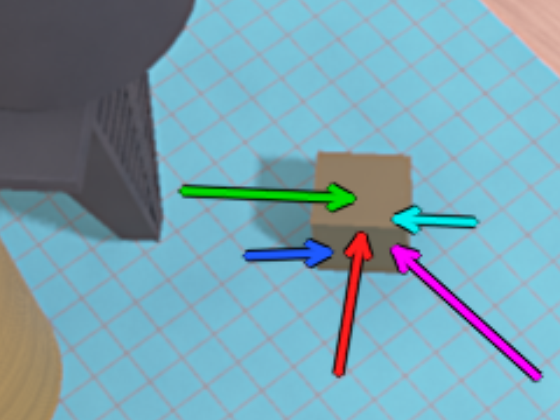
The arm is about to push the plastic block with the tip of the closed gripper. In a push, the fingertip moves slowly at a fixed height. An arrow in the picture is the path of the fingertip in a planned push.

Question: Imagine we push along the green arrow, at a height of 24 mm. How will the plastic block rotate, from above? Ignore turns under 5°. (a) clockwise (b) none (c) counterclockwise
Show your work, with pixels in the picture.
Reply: The push goes from (183, 191) to (350, 198).
In the picture, it goes mostly right.
The center of mass is at (363, 213). Projected to the push's height, it's at (362, 198).
The push's line passes through the center of mass.
Pushing right, through the center of mass, slides it with almost no turn.
Answer: b
